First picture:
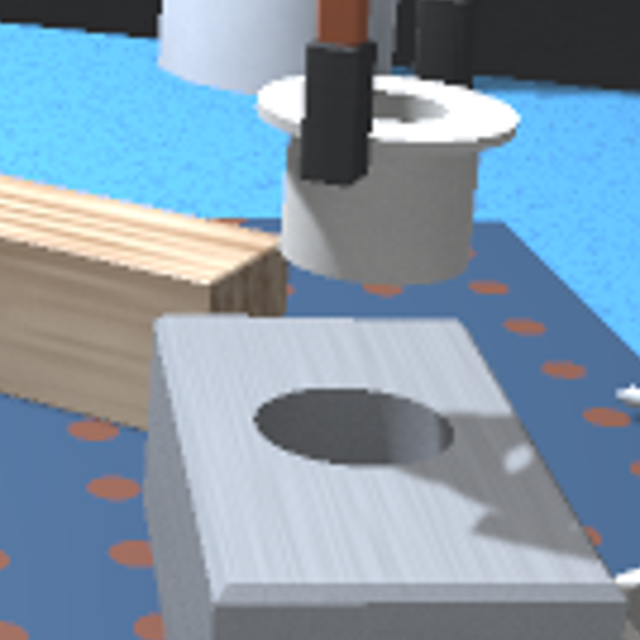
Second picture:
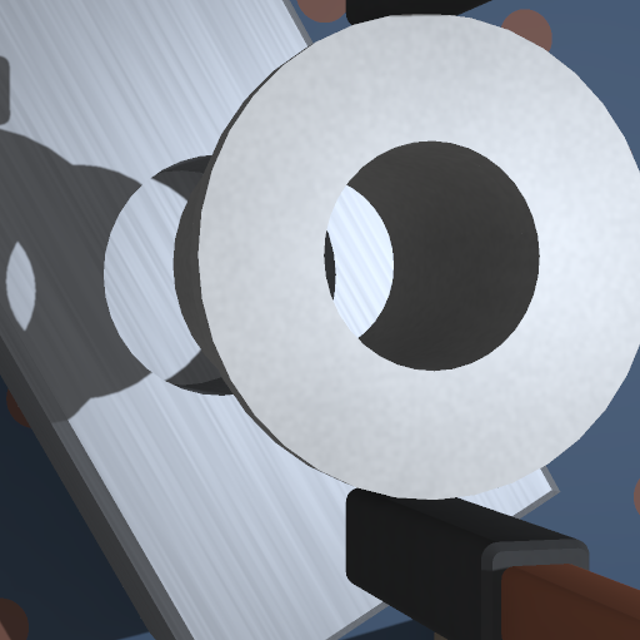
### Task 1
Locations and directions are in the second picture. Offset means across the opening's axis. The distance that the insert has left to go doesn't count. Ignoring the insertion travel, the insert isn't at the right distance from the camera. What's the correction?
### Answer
Move it farther from the camera.
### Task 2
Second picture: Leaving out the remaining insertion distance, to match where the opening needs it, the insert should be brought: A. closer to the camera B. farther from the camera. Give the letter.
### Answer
B
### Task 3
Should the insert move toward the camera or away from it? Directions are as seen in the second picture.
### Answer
away
